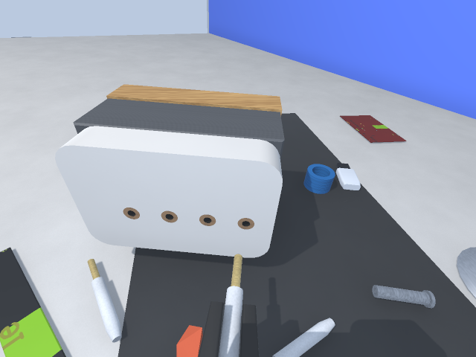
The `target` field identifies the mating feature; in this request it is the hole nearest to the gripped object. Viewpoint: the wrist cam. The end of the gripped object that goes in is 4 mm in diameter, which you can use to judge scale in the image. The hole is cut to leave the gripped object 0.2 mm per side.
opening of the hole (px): [246, 223]
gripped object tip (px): [238, 255]
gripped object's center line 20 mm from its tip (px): [234, 295]
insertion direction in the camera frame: [0.07, -0.60, 0.79]
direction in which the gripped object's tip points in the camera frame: [0.08, -0.57, 0.81]
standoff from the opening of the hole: 0.018 m
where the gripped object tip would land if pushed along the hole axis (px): [240, 227]

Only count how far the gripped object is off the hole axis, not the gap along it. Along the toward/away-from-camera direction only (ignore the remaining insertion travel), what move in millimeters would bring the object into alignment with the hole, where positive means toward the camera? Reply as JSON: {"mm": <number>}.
{"mm": 3}

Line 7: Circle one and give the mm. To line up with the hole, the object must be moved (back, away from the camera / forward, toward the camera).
Forward, toward the camera, 3 mm

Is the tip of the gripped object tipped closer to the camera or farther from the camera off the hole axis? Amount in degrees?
2° farther

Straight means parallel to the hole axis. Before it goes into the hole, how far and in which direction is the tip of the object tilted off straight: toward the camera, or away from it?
2° away from the camera

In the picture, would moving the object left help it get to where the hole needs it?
No

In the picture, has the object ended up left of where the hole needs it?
Yes
